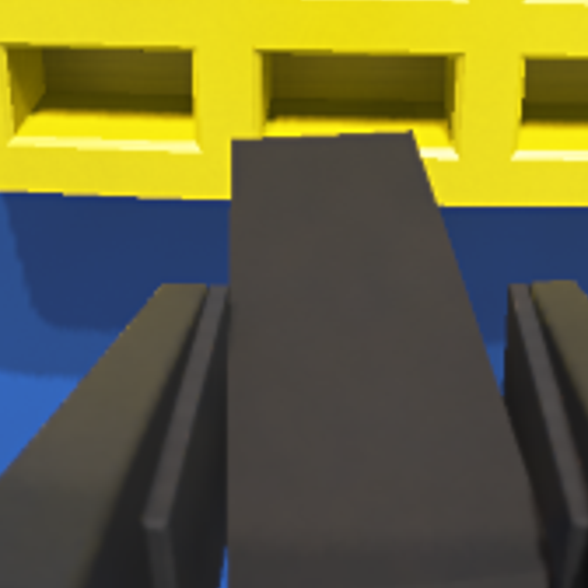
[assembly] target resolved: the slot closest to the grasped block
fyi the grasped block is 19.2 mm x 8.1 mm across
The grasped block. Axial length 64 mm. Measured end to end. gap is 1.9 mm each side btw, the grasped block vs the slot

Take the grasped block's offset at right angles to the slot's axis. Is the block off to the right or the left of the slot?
It's off to the left.
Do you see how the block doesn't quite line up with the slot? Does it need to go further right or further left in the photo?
It needs to go further right.
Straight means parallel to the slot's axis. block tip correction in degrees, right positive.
6
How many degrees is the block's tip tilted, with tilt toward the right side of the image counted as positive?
-6°
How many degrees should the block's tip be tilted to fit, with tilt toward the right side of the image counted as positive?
6°
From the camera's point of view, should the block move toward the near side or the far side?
Toward the near side.
